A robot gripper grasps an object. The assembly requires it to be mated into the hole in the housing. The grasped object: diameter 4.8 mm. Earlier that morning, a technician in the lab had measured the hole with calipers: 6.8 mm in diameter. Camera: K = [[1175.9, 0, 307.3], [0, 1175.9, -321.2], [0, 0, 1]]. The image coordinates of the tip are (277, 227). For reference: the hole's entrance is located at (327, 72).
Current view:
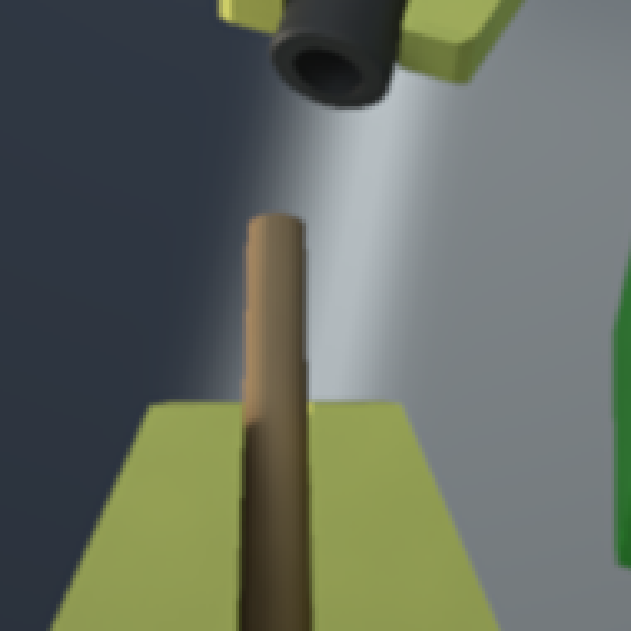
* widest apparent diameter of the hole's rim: 74 px
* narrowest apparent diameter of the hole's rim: 42 px
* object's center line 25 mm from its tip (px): (275, 592)
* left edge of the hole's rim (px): (293, 59)
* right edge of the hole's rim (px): (362, 86)
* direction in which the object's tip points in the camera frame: [-0.02, -0.61, 0.79]
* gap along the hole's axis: 0.0137 m
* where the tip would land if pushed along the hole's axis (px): (324, 90)
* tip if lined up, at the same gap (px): (280, 210)
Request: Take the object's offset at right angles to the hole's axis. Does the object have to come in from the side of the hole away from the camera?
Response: Yes
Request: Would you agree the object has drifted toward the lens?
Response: No
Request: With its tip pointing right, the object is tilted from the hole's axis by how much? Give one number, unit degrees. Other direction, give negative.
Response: -18
